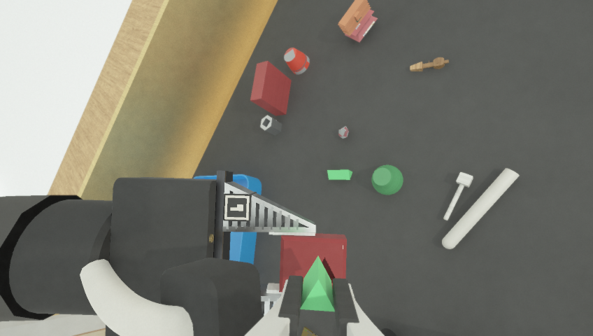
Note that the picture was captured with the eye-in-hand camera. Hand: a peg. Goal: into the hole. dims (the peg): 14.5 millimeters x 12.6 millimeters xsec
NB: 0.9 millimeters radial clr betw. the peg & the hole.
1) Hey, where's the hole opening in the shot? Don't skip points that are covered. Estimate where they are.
(324,274)
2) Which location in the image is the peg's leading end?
(317,271)
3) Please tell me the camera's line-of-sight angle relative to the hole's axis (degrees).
19.7
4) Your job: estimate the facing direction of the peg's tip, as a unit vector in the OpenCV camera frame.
[0.08, 0.03, 1.00]
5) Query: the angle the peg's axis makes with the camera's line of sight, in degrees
19.2
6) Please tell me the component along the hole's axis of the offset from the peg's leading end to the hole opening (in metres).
0.026
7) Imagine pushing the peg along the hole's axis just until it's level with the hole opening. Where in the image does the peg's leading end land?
(317,257)
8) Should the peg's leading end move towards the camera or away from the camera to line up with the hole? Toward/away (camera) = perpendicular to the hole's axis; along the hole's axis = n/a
Away
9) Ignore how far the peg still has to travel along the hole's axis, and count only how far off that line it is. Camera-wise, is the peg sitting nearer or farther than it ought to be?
nearer
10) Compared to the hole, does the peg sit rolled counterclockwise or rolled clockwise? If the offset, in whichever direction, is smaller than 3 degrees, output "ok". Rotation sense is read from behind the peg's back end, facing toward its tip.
ok
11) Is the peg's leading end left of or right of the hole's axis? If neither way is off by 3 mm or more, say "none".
Left
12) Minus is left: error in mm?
-4 mm
